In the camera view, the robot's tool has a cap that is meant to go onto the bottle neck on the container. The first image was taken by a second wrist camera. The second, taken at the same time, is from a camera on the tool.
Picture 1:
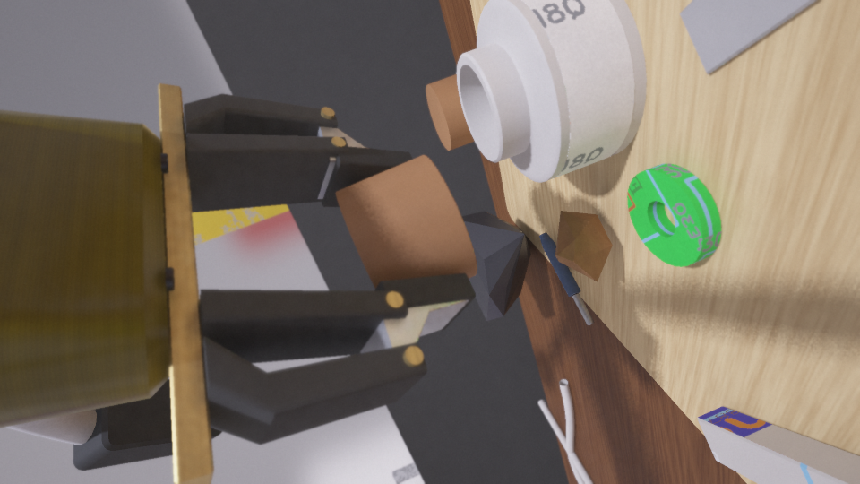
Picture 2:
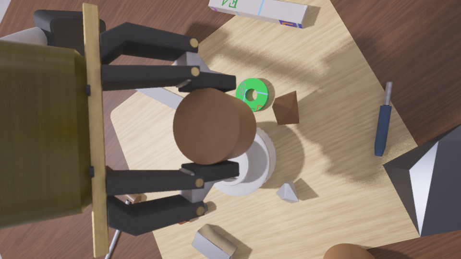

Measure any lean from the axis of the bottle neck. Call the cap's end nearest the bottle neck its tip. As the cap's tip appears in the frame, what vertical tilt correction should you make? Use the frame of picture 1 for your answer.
Tip tilted down

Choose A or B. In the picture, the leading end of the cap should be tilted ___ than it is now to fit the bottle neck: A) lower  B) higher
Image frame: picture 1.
A

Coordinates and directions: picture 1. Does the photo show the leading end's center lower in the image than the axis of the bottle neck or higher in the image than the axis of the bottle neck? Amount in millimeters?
lower, 30 mm

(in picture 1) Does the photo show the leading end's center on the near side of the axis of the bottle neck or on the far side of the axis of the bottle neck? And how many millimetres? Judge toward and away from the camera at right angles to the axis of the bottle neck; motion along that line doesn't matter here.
near side, 9 mm

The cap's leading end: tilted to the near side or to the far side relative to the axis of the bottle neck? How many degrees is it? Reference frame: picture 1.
far side, 1 deg

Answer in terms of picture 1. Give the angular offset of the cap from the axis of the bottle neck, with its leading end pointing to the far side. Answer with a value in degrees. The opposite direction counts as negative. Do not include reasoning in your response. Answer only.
1
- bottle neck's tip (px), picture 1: (476, 111)
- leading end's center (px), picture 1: (448, 215)
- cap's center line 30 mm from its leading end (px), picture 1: (365, 252)
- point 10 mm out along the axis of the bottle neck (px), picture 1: (450, 120)
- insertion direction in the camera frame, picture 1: [0.93, -0.36, 0.07]
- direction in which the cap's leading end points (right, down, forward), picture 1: [0.91, -0.40, 0.09]
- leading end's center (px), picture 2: (226, 127)
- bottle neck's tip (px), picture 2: (226, 162)
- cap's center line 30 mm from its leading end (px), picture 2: (204, 126)
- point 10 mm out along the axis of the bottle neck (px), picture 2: (221, 165)
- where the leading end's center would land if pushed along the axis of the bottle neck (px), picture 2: (239, 127)
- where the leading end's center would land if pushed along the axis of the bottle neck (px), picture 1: (511, 191)

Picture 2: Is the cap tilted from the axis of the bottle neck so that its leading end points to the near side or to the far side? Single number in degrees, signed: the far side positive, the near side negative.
1

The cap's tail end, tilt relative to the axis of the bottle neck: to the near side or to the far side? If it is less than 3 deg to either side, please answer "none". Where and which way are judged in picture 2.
none
